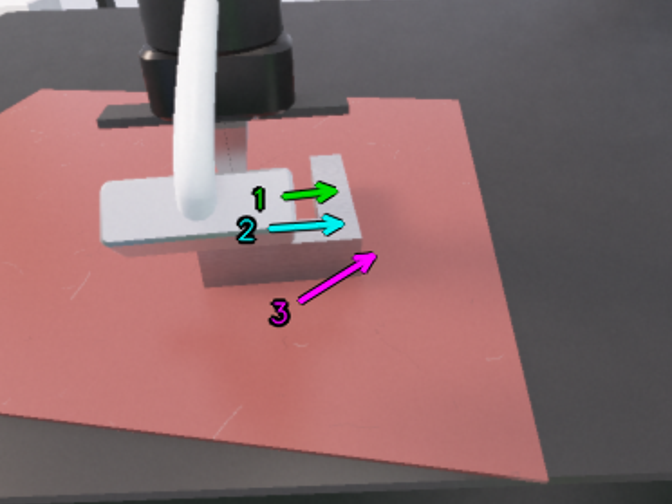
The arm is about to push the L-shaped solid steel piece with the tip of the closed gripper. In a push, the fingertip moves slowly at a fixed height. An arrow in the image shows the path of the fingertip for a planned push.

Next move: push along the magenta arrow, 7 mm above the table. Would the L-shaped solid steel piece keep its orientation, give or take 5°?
No.
